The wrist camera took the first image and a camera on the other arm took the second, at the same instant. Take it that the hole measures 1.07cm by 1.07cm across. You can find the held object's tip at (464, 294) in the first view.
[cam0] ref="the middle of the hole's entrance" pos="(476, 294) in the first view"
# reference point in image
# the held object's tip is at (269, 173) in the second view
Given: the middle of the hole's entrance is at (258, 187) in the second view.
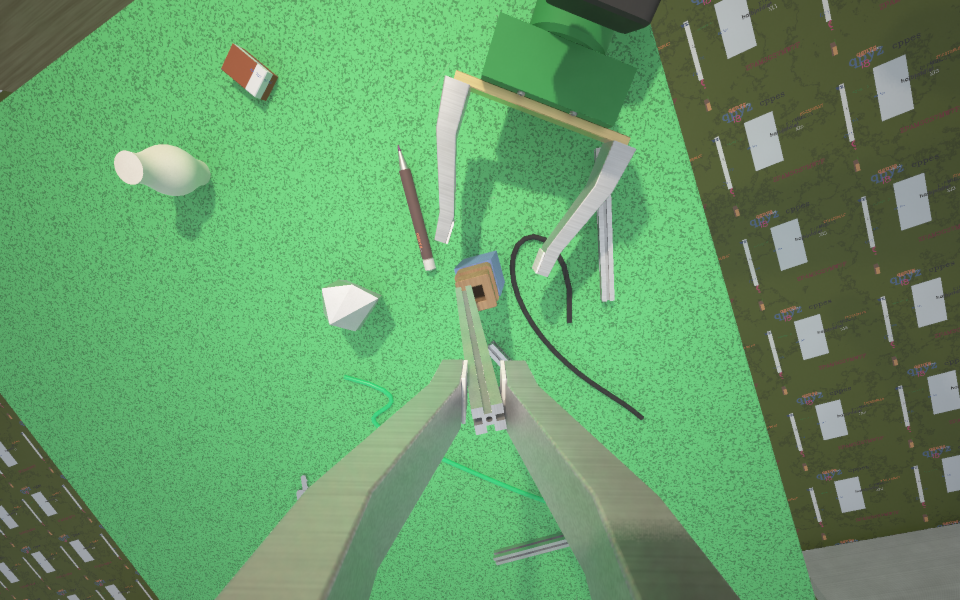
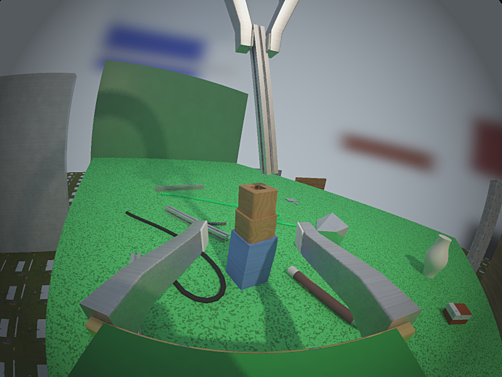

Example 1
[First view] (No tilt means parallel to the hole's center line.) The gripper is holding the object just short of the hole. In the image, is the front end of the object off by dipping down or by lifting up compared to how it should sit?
up
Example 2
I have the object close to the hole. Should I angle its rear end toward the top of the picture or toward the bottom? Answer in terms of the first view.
Top
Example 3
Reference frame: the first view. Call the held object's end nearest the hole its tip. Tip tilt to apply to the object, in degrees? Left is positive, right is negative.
-7°
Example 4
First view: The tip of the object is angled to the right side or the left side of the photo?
It is angled to the left side.
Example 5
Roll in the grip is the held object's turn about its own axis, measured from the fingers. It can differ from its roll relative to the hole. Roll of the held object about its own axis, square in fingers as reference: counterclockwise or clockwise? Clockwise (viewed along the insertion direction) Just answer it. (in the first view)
Counterclockwise
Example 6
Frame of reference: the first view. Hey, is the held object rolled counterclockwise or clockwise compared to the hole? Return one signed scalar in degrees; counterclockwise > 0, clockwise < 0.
-6
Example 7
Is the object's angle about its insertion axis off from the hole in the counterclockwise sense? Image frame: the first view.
No.
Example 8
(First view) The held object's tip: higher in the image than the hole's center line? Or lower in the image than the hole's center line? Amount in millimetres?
Higher, 3.1 mm
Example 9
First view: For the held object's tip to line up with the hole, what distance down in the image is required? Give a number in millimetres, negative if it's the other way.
+3.1
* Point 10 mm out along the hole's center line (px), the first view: (475, 298)
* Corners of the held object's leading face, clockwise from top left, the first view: (455, 288), (471, 285), (473, 299), (458, 302)
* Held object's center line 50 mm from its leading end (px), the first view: (470, 326)
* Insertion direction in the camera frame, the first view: [0.02, -0.24, 0.97]
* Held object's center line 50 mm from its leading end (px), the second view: (264, 108)
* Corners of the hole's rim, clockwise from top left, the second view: (248, 186), (259, 184), (267, 188), (256, 189)
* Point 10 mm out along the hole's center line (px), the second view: (259, 174)
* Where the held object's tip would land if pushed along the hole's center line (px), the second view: (267, 188)
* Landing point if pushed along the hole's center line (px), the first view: (465, 290)
